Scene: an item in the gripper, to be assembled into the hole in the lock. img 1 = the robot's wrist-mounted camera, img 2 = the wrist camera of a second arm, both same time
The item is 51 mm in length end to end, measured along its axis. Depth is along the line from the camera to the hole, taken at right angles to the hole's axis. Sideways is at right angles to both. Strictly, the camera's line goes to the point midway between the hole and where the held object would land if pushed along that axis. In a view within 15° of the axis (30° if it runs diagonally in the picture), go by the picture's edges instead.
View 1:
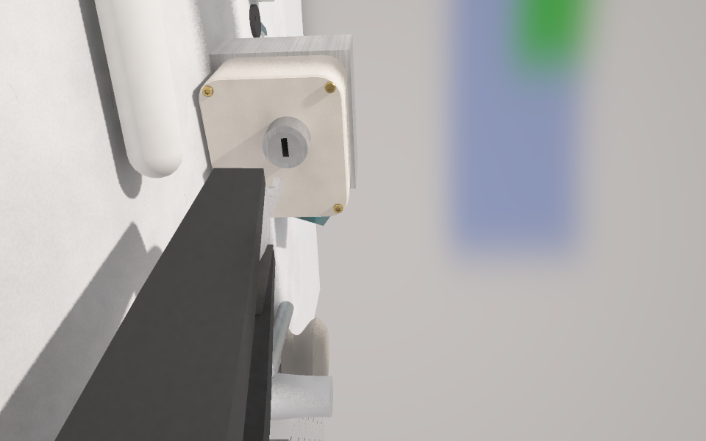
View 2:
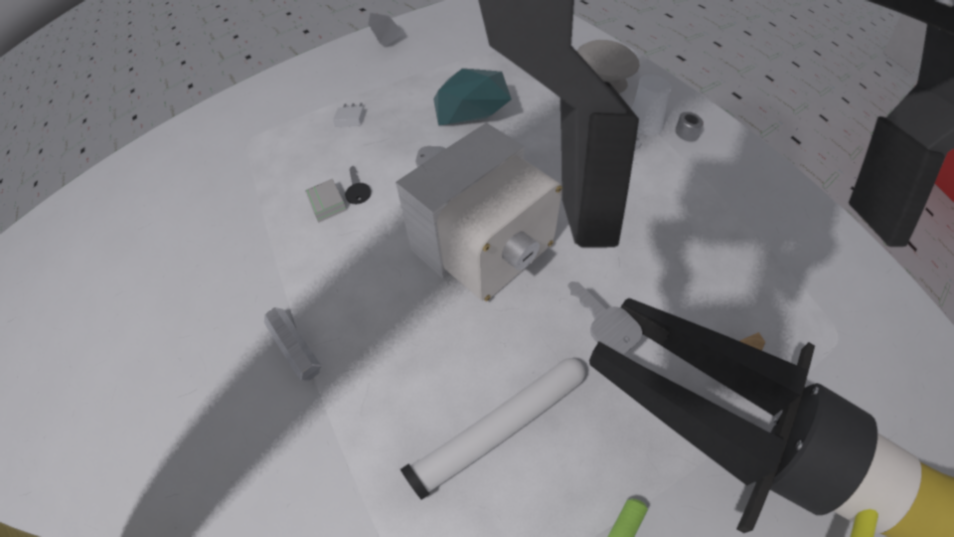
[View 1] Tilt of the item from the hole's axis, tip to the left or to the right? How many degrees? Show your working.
Tip at (280, 182)
20 mm back along its center line: (267, 202)
If it were straight, that would be at (272, 207)
The difference has a component of 5.7 px to the left
At about 2.77 px/mm, that's 5.7 / 2.77 = 2.1 mm
Its rear end leans asin(2.1 / 20) = 6° that way, so its tip points to the right
Answer: right, 6°

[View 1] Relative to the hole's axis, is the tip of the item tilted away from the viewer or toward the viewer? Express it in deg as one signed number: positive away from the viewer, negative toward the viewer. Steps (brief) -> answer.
Tip at (280, 182)
20 mm back along its center line: (267, 202)
If it were straight, that would be at (272, 207)
The difference has a component of 2.7 px toward the viewer
At about 2.32 px/mm, that's 2.7 / 2.32 = 1.2 mm
Its rear end leans asin(1.2 / 20) = 3° that way, so its tip points away from the viewer
Answer: +3
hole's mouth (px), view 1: (284, 147)
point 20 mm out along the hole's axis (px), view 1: (277, 167)
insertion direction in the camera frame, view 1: [0.04, -0.52, 0.85]
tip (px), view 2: (569, 283)
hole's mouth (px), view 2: (527, 256)
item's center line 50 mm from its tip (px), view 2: (631, 346)
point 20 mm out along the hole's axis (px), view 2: (553, 276)
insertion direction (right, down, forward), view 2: [-0.70, -0.58, 0.42]
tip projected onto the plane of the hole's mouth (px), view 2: (529, 252)
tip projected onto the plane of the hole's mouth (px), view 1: (290, 150)

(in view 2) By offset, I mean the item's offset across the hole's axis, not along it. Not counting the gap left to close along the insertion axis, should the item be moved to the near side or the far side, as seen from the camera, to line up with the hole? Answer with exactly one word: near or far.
far
